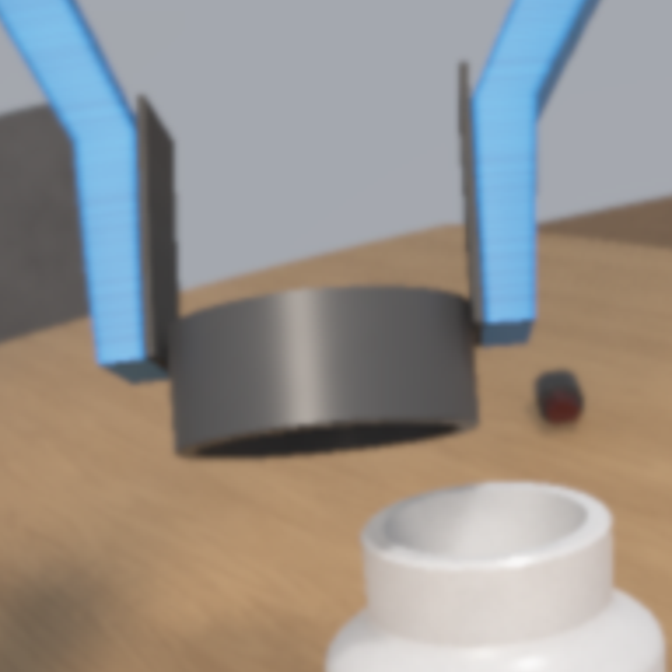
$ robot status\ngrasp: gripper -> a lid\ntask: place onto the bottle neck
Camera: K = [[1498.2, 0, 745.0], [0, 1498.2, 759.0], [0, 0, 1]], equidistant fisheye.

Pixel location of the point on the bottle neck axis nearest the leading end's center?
(479, 422)
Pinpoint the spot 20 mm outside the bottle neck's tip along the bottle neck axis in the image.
(476, 357)
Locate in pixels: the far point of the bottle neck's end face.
(477, 484)
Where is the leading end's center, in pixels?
(327, 440)
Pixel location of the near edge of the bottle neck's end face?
(494, 561)
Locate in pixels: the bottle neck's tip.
(485, 519)
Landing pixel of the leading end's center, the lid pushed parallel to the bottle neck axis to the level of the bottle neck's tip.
(337, 539)
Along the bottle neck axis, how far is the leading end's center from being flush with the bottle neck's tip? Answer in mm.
12.1 mm
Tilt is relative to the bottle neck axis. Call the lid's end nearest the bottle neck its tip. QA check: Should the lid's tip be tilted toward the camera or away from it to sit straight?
The tip should be tilted 21° away from the camera.
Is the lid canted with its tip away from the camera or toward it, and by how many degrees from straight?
Tip toward the camera, 21°
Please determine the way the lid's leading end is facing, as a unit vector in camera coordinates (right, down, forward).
[0.08, 0.99, 0.14]
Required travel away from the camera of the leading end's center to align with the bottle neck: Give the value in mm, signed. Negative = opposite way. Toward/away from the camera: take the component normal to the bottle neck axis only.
1.9
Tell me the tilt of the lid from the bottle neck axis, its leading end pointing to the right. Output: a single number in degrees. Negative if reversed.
0
